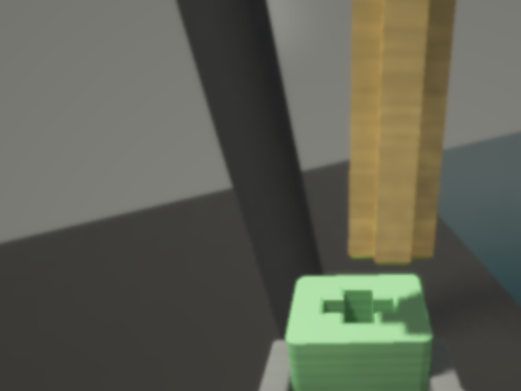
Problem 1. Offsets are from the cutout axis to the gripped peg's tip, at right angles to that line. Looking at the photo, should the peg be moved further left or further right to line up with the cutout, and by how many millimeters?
Further left, 4.6 mm
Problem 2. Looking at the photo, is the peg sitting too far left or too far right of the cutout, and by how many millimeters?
Too far right, 4.6 mm
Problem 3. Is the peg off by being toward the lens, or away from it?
Toward the lens, 5.5 mm.
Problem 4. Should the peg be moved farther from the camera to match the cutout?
Yes
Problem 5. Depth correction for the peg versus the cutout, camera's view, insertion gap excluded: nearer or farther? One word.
farther
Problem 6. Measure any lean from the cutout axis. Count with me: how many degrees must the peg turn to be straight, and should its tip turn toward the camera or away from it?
10 degrees, away from the camera.
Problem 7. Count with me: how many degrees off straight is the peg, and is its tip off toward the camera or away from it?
10 degrees, toward the camera.
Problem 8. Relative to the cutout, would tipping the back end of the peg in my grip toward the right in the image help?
No
